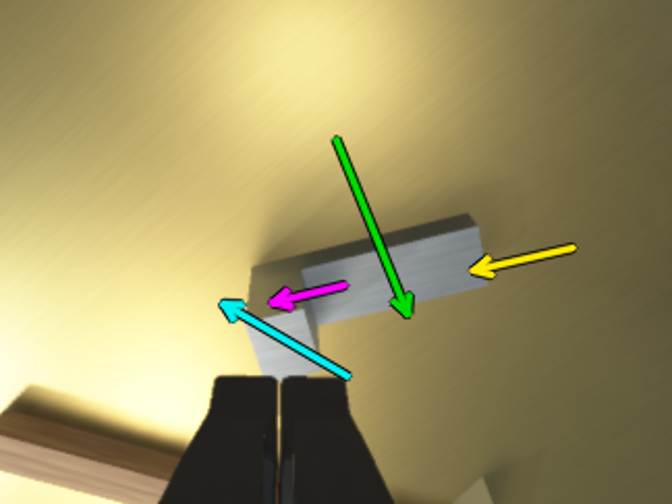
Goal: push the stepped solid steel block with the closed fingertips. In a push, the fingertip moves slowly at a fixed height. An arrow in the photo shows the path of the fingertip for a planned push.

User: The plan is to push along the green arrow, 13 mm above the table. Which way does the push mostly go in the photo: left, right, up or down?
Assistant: down

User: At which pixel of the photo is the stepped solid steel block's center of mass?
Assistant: (340, 291)

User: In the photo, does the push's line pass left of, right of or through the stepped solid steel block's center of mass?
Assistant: Right of it

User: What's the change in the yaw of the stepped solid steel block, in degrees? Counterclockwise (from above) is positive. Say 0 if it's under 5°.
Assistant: -51
